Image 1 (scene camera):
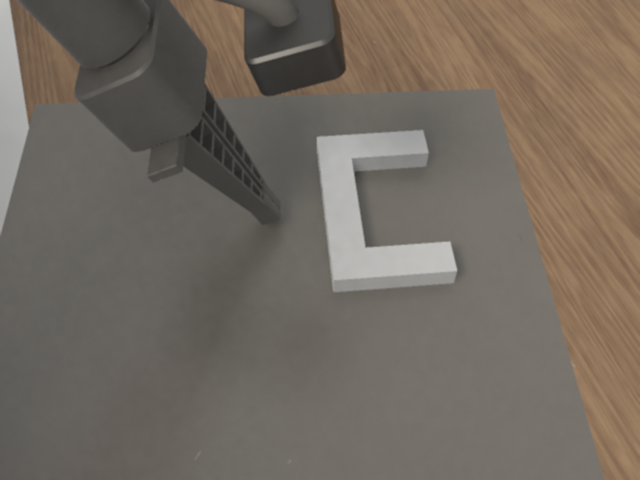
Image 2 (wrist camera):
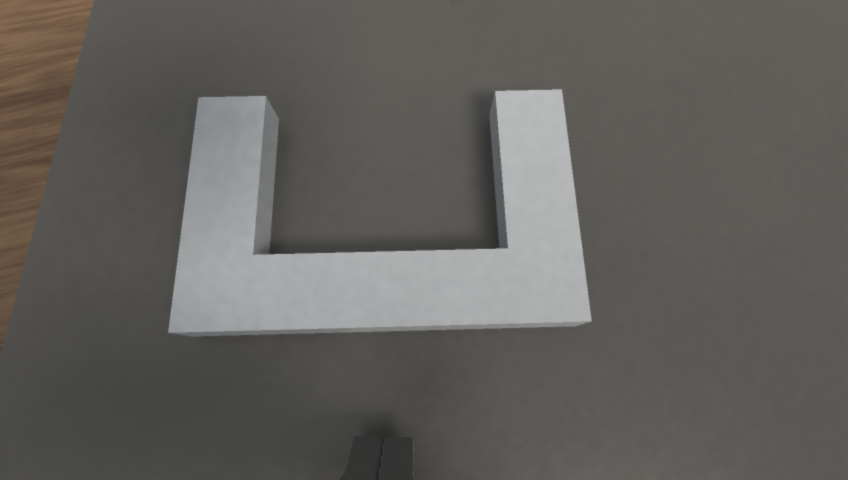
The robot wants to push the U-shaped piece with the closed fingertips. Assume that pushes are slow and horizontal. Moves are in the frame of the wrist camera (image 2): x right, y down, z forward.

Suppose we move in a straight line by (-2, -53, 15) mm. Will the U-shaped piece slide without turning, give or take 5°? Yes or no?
Yes

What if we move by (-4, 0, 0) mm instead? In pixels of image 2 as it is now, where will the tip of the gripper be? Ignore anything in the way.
(366, 459)

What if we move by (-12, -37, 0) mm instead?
(339, 322)

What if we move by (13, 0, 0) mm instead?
(432, 459)
